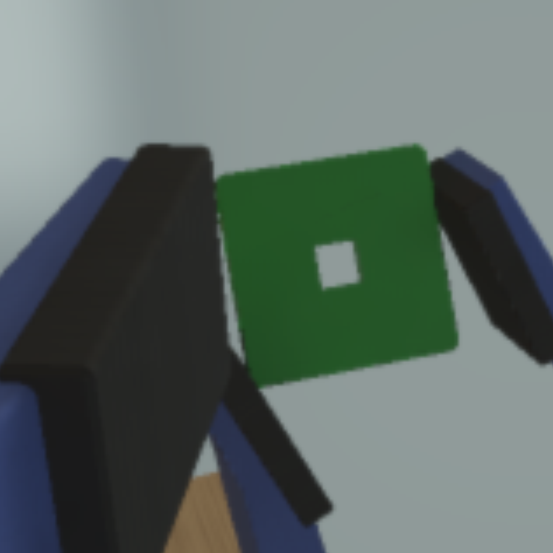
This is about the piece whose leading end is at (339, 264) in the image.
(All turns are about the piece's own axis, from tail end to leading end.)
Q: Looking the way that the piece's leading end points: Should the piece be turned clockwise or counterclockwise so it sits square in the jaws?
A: clockwise
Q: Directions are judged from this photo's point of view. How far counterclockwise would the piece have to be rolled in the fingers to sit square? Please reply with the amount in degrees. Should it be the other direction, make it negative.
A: +22.8
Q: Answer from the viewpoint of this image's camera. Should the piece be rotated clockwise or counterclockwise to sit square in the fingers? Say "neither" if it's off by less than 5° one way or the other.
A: counterclockwise
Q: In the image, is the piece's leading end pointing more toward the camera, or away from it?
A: toward
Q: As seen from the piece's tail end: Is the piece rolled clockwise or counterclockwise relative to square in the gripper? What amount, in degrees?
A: counterclockwise, 22.8°
